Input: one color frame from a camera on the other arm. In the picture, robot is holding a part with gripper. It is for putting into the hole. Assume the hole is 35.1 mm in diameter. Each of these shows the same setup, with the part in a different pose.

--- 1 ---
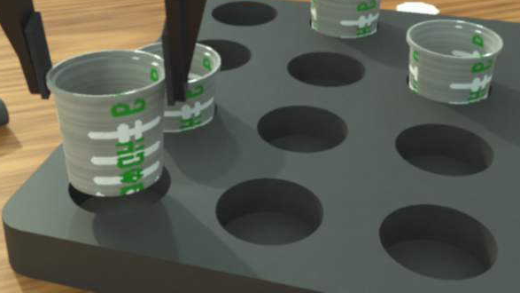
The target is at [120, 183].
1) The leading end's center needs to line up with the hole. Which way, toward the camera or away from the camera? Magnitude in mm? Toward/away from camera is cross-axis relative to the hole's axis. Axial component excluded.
6.1 mm away
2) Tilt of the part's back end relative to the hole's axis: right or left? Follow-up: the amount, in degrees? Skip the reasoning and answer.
1° right
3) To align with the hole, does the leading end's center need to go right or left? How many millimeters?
1.0 mm right
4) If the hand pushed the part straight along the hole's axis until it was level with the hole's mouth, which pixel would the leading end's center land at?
[117, 194]
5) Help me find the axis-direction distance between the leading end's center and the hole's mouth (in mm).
9.2

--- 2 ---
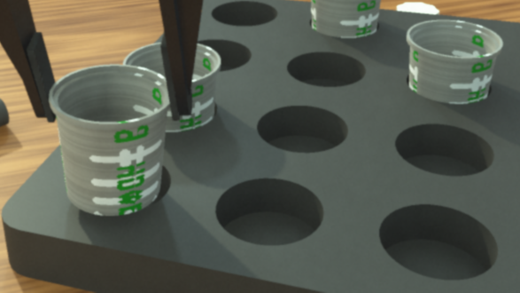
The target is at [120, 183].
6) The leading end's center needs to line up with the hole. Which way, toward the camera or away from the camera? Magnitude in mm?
7.1 mm away
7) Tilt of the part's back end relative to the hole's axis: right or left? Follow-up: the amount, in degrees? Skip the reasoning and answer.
3° right
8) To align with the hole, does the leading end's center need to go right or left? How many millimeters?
2.2 mm right
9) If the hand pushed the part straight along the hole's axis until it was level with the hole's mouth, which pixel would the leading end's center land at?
[114, 196]
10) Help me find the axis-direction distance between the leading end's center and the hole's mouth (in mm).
3.9

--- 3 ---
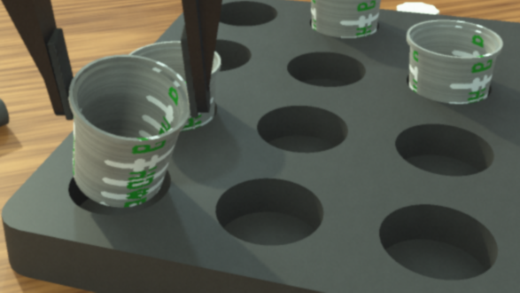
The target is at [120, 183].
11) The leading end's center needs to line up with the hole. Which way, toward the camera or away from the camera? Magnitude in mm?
0.1 mm toward
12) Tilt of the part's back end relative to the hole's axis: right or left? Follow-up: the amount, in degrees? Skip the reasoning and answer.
9° right
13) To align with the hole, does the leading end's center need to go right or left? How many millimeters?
0.0 mm
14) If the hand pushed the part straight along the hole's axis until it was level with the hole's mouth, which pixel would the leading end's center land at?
[120, 183]
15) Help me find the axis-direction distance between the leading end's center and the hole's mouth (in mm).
5.0

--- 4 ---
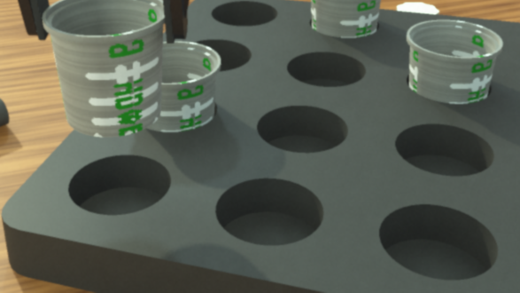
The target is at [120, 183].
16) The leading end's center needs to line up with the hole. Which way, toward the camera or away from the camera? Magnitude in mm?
0.0 mm
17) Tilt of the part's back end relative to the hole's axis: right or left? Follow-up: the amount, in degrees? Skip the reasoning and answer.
0°
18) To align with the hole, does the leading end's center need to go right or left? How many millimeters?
0.0 mm
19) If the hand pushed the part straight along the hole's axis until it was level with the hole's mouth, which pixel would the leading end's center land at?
[120, 183]
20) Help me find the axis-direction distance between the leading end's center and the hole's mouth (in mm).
28.0

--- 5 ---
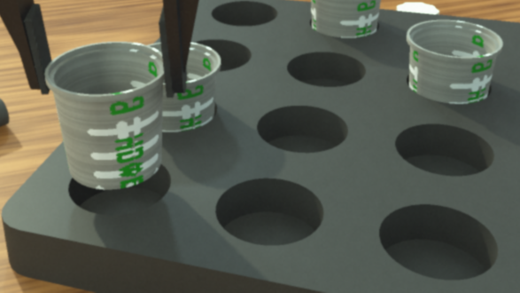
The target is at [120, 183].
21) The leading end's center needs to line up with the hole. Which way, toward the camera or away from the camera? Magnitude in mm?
1.9 mm away
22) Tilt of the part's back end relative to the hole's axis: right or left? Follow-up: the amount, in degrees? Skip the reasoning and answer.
0°
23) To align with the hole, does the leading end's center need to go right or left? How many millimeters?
0.9 mm right
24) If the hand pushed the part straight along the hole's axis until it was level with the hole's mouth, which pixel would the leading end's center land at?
[117, 186]
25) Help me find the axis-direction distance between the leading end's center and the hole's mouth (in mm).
10.0

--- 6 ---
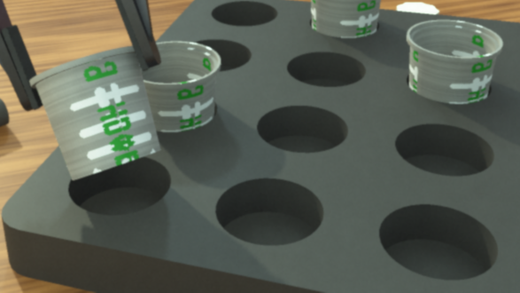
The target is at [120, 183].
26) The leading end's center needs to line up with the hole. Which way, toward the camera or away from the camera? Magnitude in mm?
2.3 mm away
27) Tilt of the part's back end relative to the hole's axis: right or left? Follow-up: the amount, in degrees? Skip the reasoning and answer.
13° left
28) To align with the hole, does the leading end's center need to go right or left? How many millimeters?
0.5 mm right
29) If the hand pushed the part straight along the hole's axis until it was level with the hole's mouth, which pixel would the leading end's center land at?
[118, 187]
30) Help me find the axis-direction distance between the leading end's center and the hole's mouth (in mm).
9.0

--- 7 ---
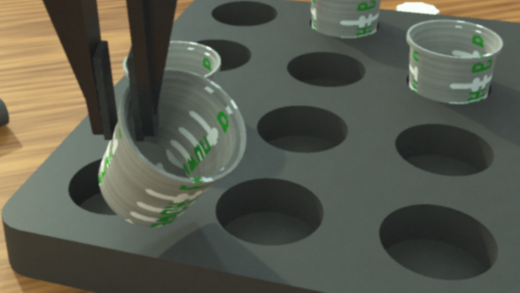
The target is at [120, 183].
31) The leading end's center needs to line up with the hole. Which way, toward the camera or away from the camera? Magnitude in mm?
16.9 mm away
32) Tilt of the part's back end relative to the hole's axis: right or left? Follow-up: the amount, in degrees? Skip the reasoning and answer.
20° right
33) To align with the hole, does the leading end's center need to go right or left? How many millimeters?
8.5 mm left
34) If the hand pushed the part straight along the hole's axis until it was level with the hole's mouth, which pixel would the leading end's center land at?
[147, 210]
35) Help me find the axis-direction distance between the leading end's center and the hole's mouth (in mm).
11.2

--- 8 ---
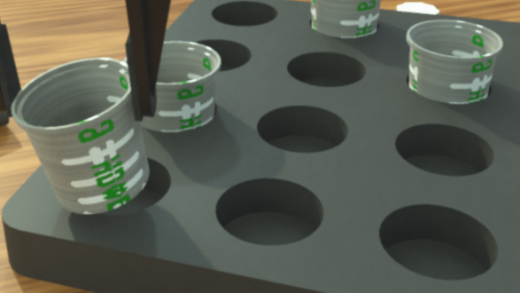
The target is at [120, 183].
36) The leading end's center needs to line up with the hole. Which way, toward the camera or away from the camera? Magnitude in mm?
8.6 mm away
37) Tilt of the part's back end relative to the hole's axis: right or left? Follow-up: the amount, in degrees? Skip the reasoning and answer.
10° left
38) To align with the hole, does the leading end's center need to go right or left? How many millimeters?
5.4 mm right
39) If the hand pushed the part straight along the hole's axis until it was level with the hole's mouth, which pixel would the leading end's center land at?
[105, 199]
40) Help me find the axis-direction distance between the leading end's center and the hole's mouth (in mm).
7.5
